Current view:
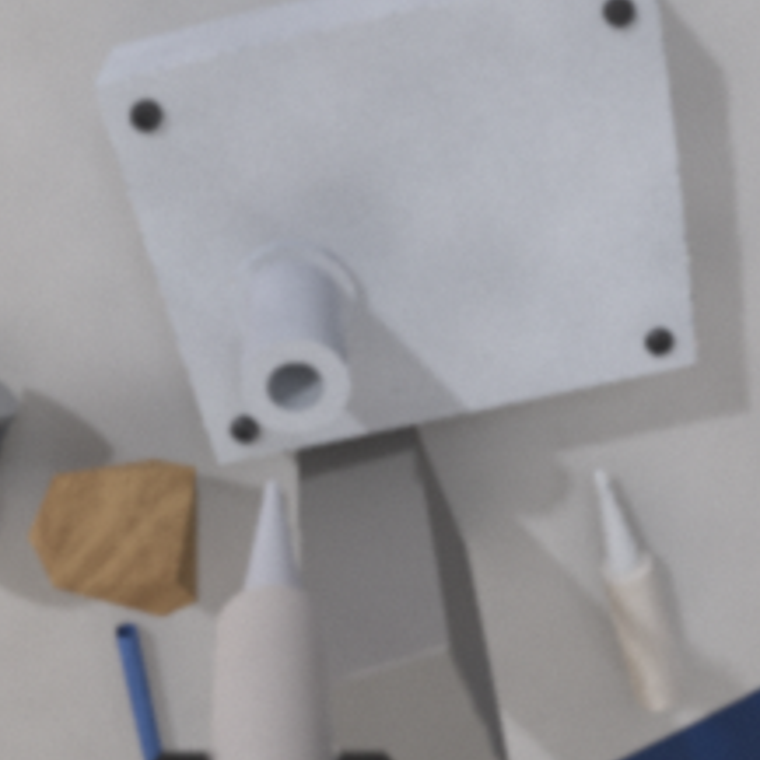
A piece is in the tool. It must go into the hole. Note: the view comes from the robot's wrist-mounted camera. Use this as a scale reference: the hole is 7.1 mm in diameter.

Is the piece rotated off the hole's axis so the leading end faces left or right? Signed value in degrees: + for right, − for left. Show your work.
Leading end at (273, 485)
30 mm back along its center line: (273, 686)
If it were straight, that would be at (273, 686)
The difference has a component of 0.0 px left
At about 11.6 px/mm, that's 0.0 / 11.6 = 0.0 mm
Its back end leans asin(0.0 / 30) = 0° that way
Answer: 0

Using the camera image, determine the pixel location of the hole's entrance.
(295, 387)

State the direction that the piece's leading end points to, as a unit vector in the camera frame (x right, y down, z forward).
[0.00, -0.54, 0.84]

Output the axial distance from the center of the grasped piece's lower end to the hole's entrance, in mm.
21.5 mm

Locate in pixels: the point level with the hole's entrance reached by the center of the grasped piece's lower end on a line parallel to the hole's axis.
(273, 382)

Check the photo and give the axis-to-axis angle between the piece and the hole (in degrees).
0 degrees
